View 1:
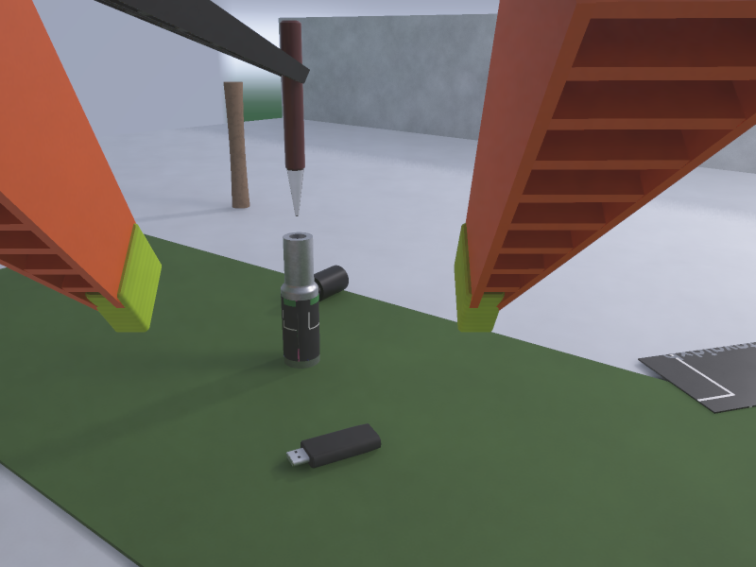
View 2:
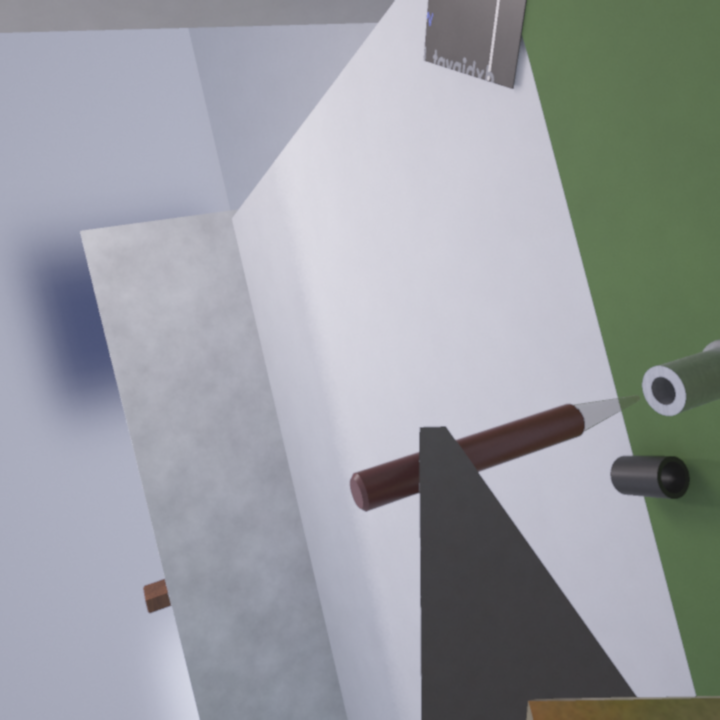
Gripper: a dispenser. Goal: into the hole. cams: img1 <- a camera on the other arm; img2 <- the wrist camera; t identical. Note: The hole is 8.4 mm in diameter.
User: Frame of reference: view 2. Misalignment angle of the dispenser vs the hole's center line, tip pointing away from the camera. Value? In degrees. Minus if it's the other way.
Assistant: -1
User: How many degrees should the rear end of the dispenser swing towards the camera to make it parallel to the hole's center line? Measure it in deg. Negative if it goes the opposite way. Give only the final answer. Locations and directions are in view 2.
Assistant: +1
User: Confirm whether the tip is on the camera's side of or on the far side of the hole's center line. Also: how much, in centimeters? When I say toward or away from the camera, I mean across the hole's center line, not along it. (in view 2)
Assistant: 0.08 cm to the camera's side
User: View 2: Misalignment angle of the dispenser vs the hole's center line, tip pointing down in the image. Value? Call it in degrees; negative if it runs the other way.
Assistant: 0
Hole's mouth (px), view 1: (297, 236)
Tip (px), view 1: (296, 216)
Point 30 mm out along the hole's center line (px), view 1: (295, 174)
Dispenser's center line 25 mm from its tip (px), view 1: (295, 163)
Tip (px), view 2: (637, 398)
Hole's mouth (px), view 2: (663, 390)
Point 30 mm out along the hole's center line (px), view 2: (581, 417)
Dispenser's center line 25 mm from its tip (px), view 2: (566, 422)
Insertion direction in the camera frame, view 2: [0.90, -0.22, 0.37]
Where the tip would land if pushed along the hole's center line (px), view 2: (664, 389)
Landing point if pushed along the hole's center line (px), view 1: (297, 236)
